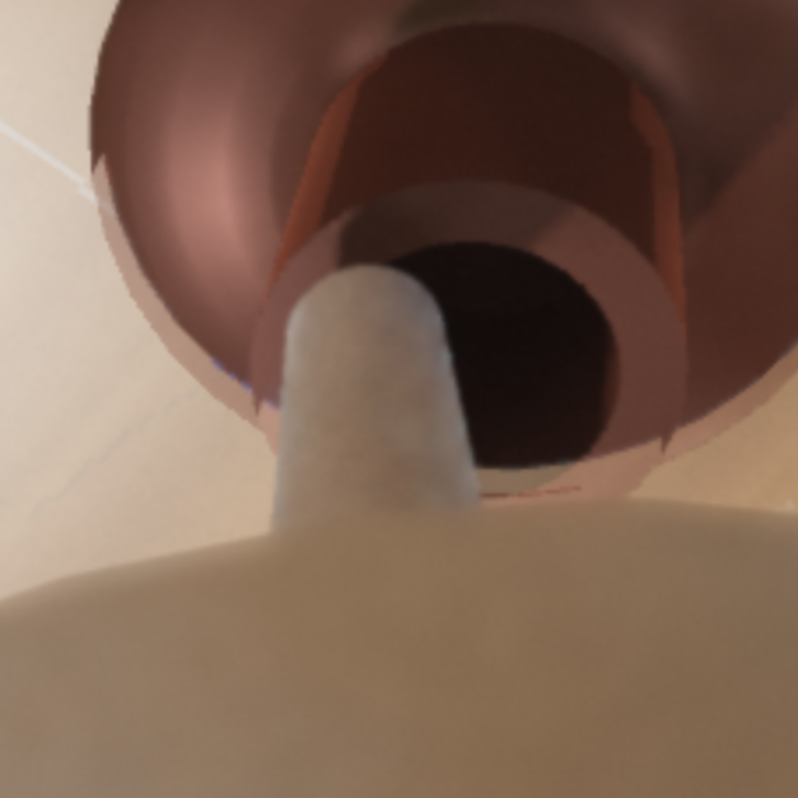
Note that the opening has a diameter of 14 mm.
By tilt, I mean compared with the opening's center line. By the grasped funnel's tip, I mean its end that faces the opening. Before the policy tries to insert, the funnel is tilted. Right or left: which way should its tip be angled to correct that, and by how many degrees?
Right, 8 degrees
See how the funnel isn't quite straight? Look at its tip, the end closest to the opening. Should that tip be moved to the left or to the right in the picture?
Right
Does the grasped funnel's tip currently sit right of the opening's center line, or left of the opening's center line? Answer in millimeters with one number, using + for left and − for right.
+5.0
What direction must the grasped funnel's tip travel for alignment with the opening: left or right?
Right
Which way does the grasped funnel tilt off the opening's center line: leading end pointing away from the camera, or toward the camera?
Away
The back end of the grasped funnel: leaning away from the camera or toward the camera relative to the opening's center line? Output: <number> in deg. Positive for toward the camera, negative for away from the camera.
+5
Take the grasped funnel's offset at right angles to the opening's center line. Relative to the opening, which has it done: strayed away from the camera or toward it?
toward
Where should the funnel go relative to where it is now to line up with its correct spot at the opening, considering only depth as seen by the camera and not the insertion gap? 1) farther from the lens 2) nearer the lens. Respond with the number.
1
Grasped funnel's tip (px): (365, 335)
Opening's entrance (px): (470, 374)
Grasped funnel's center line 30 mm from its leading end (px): (395, 785)
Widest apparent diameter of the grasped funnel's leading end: 156 px
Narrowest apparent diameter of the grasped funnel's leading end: 136 px
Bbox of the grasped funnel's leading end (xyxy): [287, 266, 442, 403]
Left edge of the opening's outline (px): (319, 354)
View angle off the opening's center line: 32 degrees
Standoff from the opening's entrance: 3.2 mm
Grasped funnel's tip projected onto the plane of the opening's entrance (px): (373, 299)
